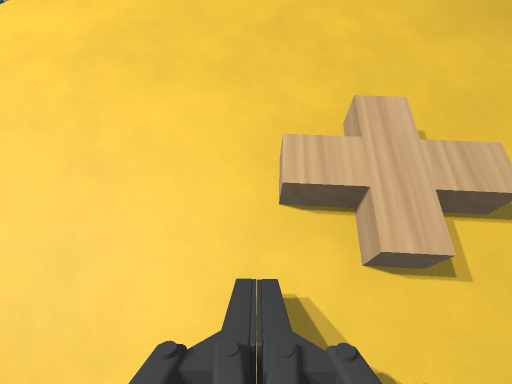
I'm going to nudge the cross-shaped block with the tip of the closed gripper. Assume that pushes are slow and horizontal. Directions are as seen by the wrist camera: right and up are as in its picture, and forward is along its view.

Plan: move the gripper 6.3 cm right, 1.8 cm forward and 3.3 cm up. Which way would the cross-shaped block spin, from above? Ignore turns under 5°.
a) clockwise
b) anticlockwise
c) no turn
b

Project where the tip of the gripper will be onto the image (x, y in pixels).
[393, 214]

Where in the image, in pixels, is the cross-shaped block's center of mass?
[386, 174]

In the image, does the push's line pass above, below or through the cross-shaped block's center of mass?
Below it

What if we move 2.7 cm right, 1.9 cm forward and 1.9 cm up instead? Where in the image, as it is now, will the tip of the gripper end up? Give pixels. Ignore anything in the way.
[314, 244]

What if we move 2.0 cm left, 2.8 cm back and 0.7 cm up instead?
[188, 315]

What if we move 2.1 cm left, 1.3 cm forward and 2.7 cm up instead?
[210, 227]

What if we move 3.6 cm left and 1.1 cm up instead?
[166, 273]
